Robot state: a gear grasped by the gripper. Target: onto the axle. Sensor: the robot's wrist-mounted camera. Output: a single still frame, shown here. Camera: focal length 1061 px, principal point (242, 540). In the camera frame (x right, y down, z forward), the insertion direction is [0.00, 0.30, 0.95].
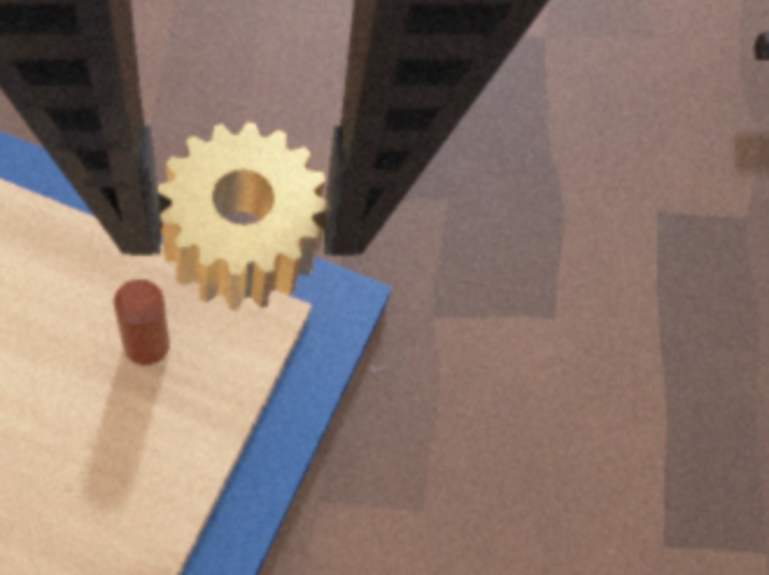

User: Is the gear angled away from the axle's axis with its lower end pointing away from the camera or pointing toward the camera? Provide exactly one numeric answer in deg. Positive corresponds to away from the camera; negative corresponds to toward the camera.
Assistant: 4
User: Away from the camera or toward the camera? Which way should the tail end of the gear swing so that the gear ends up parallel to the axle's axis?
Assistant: Away
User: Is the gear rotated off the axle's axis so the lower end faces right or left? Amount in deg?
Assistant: Left, 2 degrees
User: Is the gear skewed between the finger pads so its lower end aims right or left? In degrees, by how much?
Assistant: Left, 2 degrees
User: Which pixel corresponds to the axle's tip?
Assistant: (137, 296)
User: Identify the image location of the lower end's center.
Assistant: (240, 237)
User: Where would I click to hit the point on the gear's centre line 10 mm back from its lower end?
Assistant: (243, 202)
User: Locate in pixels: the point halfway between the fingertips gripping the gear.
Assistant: (242, 235)
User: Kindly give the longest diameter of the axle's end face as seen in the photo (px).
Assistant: 34 px
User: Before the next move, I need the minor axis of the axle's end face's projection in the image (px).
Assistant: 30 px
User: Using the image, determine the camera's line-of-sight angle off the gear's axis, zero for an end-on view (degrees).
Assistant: 30 degrees
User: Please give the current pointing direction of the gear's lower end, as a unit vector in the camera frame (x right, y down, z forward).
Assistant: [-0.04, 0.24, 0.97]
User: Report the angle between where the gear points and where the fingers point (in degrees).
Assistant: 5 degrees
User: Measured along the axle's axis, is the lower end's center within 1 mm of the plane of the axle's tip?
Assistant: No
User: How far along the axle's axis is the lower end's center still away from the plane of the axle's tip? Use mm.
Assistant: 15.2 mm
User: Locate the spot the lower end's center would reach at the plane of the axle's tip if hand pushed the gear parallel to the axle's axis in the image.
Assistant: (240, 289)
